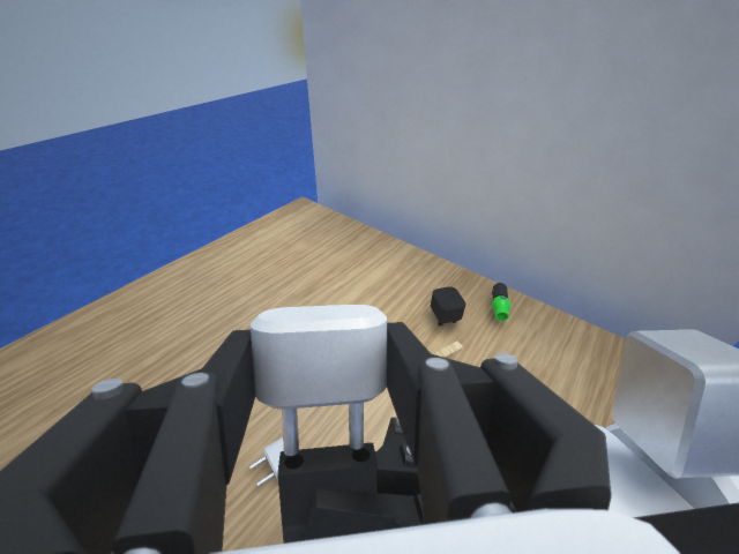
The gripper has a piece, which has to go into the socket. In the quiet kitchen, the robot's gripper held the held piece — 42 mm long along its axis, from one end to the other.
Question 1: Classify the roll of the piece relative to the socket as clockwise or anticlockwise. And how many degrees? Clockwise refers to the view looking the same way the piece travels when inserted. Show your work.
Across its leading end, its midline runs from x=284, y=453 to x=363, y=445
Matched to the socket, that would run from x=284, y=453 to x=363, y=445
So it's rolled about 0°
Final answer: 0 degrees
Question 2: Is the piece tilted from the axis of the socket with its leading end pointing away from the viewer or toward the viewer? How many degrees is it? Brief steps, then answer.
If it were straight, the piece would be seen about 47° from end-on
It's seen about 54° from end-on
Its back end leans 54 - 47 = 7° away from the viewer, so its leading end points toward the viewer
Final answer: toward, 7 degrees
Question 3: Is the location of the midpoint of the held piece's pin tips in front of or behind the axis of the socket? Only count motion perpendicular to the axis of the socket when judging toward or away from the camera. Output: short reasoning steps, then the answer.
Leading end at x=324, y=449, socket at x=328, y=457
Gap along the axis ≈ 0.6 mm
Pushed straight in, it lands at x=324, y=450
Its miss has a component of 7.5 px away from the viewer
Scale that way ≈ 2.65 px/mm
Offset = 7.5 / 2.65 = 2.8 mm
Final answer: behind
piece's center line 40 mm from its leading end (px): x=320, y=318
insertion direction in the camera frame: [-0.01, 0.95, 0.31]
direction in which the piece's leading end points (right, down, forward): [0.00, 0.98, 0.19]
